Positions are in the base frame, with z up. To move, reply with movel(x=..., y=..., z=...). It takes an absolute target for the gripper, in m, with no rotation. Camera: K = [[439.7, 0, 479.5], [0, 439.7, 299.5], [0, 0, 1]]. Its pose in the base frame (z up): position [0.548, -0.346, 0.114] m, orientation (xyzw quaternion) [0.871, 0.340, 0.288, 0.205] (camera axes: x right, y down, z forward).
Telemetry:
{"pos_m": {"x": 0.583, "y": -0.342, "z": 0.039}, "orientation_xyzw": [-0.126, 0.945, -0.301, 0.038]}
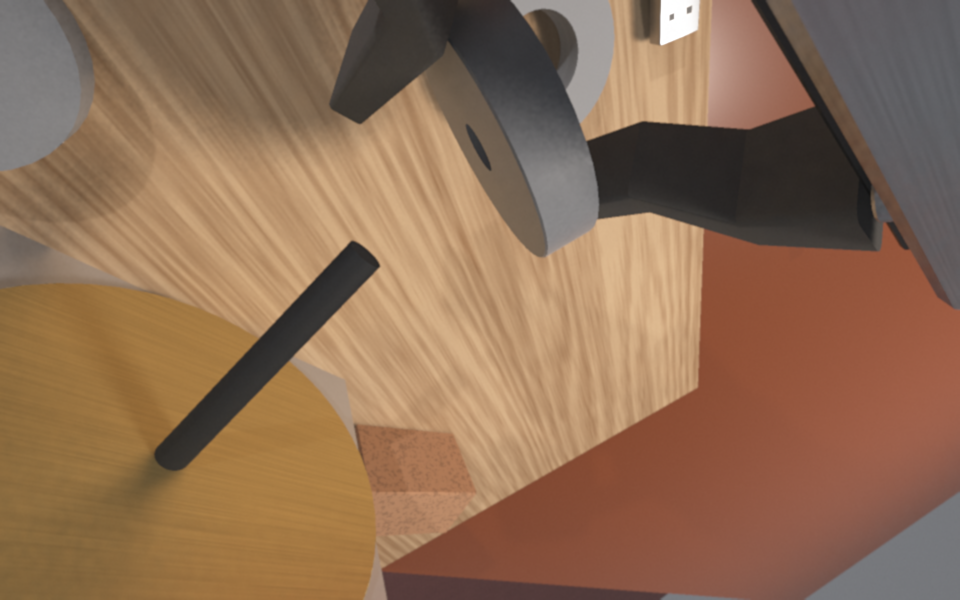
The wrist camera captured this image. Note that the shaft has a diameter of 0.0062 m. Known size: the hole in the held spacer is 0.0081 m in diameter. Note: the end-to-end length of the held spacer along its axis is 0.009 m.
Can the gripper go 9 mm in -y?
movel(x=0.583, y=-0.351, z=0.039)
